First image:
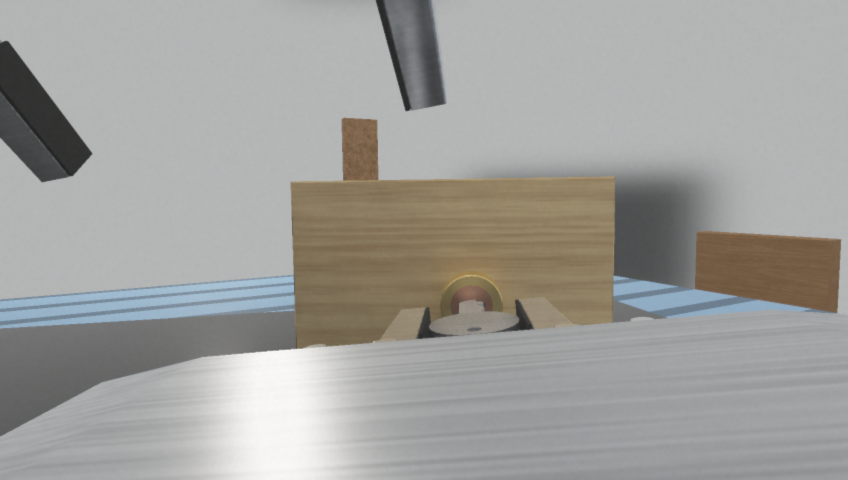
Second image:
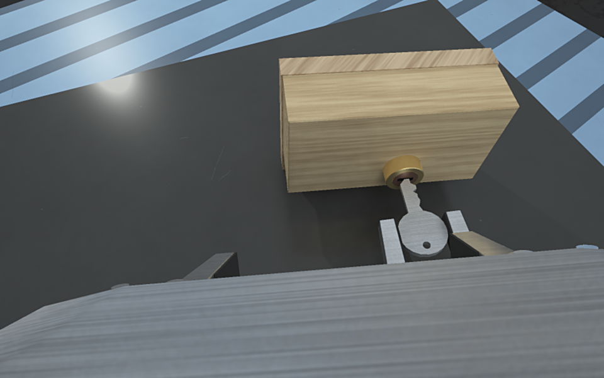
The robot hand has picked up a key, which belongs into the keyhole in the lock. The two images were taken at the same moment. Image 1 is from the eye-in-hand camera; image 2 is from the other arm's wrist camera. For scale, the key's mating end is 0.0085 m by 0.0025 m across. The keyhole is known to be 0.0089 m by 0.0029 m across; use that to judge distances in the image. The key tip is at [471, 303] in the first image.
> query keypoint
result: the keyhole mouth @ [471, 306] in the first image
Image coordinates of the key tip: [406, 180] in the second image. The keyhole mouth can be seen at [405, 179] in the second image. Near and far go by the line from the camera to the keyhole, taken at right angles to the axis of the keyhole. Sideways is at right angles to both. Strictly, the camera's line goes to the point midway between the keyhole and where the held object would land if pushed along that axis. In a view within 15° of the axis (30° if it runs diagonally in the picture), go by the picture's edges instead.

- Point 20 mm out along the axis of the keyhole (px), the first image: [473, 320]
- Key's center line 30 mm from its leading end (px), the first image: [474, 325]
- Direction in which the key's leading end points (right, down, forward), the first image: [0.07, -0.08, 0.99]
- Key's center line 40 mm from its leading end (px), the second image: [425, 245]
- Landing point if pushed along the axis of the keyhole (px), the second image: [405, 178]
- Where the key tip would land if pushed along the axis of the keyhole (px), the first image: [471, 302]
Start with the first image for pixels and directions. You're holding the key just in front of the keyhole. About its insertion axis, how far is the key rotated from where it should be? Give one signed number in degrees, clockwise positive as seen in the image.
-5°
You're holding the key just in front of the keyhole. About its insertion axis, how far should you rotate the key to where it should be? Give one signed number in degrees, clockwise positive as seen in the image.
+5°
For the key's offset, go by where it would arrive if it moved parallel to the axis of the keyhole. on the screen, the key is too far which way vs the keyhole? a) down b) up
b
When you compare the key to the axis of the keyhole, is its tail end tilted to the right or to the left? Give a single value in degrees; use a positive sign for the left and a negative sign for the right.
0
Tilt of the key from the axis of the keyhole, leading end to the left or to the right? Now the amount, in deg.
0°
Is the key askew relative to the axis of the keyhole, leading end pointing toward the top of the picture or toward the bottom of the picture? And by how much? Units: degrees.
0°
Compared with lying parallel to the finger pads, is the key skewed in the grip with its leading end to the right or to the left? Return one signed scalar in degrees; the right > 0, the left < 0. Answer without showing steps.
0
